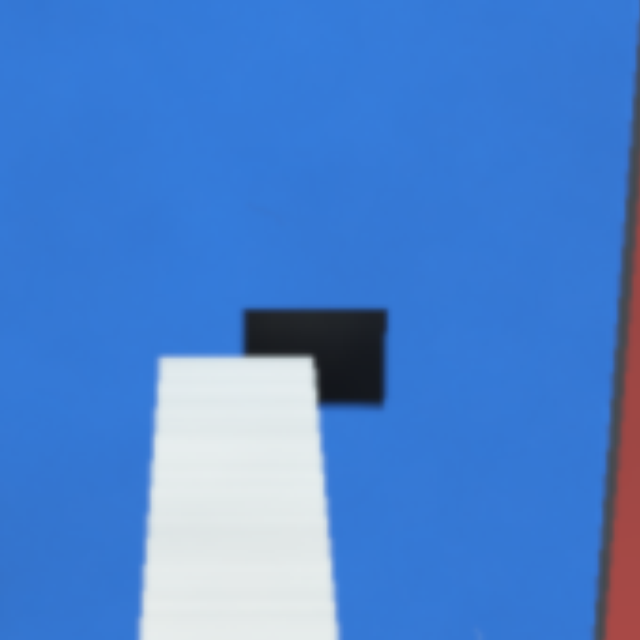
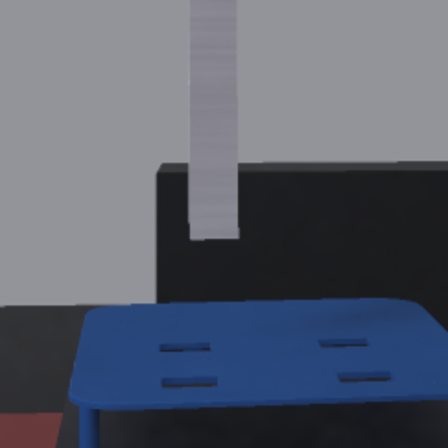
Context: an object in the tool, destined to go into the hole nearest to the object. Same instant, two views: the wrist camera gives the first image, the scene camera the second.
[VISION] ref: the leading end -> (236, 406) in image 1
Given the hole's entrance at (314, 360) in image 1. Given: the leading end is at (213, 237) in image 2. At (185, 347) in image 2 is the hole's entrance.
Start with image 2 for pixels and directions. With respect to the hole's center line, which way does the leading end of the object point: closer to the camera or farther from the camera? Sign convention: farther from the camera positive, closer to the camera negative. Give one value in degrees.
-2
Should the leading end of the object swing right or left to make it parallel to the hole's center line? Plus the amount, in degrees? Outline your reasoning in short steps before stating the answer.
Leading end at (213, 237)
50 mm back along its center line: (212, 61)
If it were straight, that would be at (213, 61)
The difference has a component of 0.6 px left
At about 3.52 px/mm, that's 0.6 / 3.52 = 0.2 mm
Its tail end leans asin(0.2 / 50) = 0° that way
Answer: 0 degrees
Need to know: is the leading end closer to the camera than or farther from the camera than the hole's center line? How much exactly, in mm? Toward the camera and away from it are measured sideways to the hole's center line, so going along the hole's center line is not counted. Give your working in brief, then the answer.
Image 2: leading end at (213, 237), hole at (185, 347)
Image 1: leading end at (236, 406), hole at (314, 360)
Let g be the gap along the axis, d the offset away from image 2's camera, and s the offset to the right in image 2
s ≈ 8.1 mm
In image 2 it looks 30.4 mm out along the axis: 0.98 g + 0.21 d = 30.4
In image 1 it looks 3.4 mm out along the axis: 0.3 g + 0.95 d - 0.13 s = 3.4
Solving: g = 32.2 mm, d = -5.5 mm
Answer: 5.5 mm closer
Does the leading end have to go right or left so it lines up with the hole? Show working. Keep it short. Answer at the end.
Leading end at (213, 237), hole at (185, 347)
Gap along the axis ≈ 32.3 mm
Pushed straight in, it lands at (214, 350)
Its miss has a component of 28.5 px right
Scale that way ≈ 3.5 px/mm
Offset = 28.5 / 3.5 = 8.1 mm
Answer: Left
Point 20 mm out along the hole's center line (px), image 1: (319, 423)
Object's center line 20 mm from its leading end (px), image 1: (237, 491)
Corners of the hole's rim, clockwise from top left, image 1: (241, 309), (387, 309), (384, 410), (241, 410)
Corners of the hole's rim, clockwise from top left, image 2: (159, 343), (210, 342), (212, 350), (159, 351)
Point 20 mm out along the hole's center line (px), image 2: (185, 277)
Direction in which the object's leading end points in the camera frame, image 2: [0.01, 1.00, -0.01]
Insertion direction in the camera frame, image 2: [0.00, 1.00, 0.02]
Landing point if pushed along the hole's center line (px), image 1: (236, 305)
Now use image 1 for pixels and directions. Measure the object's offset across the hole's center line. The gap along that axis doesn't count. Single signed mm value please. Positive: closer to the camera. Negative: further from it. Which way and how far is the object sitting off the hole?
6.1
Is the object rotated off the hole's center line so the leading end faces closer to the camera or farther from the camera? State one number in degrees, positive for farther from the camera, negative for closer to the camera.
-2
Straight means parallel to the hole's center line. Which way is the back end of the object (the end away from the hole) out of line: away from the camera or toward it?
Away from the camera
